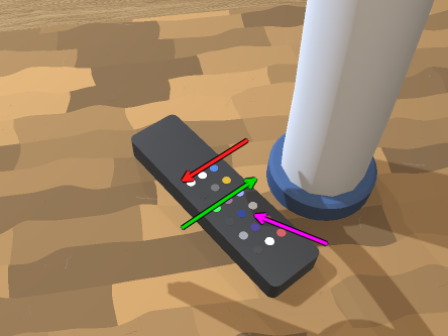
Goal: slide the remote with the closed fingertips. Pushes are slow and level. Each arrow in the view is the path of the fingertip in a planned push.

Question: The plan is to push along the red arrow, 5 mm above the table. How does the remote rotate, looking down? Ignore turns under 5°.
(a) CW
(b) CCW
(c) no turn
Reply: b

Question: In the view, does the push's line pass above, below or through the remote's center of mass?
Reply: Above it

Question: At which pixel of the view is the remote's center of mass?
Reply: [217, 198]

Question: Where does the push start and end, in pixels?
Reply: From [246, 140] to [183, 180]
